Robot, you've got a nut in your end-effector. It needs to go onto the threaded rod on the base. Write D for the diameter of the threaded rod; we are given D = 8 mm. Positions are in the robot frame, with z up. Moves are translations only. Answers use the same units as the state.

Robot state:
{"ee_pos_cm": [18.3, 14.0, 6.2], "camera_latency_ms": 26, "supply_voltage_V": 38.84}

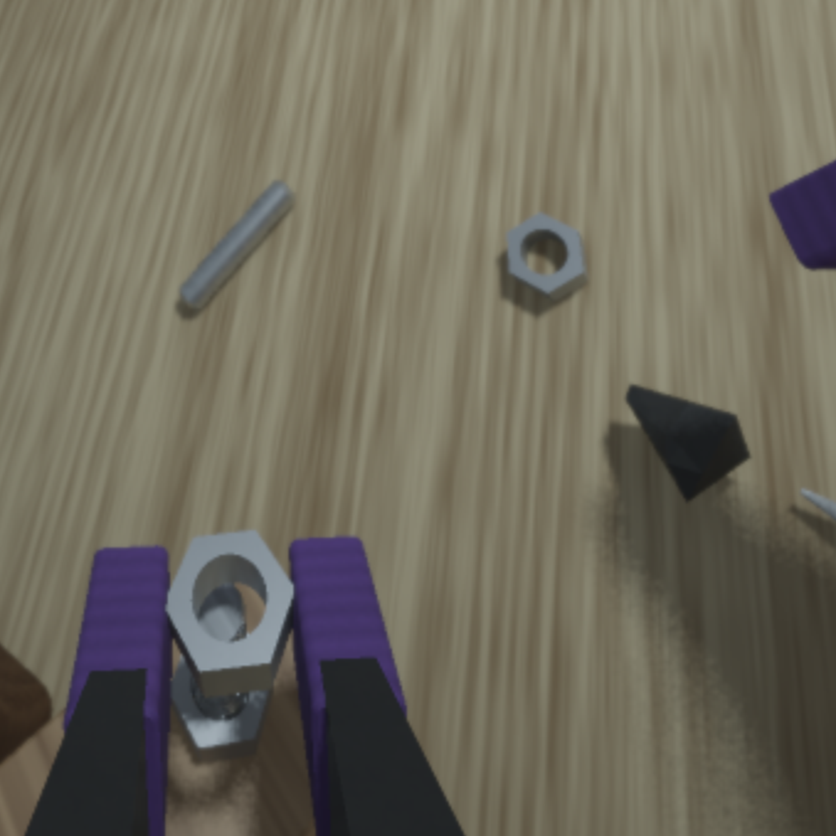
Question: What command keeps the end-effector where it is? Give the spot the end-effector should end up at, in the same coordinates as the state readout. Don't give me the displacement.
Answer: [18.3, 14.0, 6.2]
